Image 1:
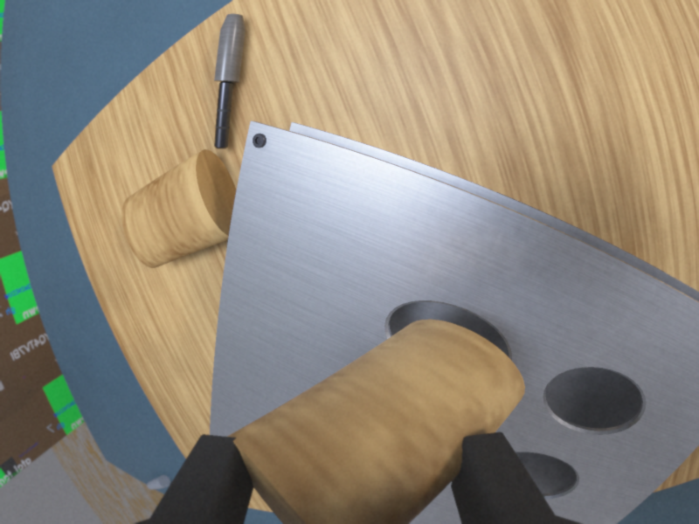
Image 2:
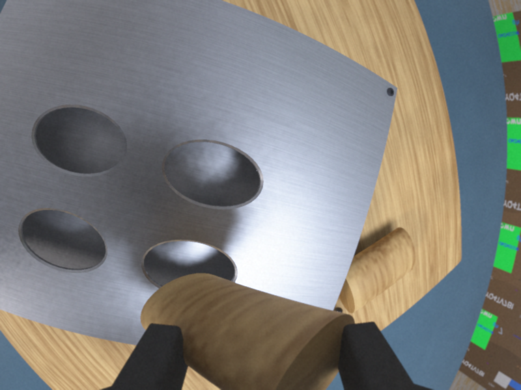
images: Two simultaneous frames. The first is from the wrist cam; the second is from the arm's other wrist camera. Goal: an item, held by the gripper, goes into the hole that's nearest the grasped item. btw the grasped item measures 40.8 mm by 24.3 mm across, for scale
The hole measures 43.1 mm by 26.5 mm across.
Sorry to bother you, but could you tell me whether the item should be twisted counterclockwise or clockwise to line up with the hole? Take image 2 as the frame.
Clockwise
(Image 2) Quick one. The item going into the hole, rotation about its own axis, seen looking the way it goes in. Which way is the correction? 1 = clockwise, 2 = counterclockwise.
1
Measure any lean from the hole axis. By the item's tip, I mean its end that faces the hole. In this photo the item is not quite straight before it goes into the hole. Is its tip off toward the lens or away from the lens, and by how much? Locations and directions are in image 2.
Away from the lens, 4.9°
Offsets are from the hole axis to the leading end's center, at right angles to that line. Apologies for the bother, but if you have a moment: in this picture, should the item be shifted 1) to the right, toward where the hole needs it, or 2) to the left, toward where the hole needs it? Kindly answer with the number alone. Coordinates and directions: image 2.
1
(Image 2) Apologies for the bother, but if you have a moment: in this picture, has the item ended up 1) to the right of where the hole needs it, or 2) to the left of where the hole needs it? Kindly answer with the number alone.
2
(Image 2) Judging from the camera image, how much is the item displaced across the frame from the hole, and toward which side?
4.8 mm toward the left
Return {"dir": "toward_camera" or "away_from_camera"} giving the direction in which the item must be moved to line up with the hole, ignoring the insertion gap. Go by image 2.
{"dir": "toward_camera"}
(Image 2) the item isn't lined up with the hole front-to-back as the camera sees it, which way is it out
back, away from the camera
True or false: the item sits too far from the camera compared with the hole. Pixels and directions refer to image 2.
True
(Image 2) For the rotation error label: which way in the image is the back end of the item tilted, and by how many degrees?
Right, 29.1°
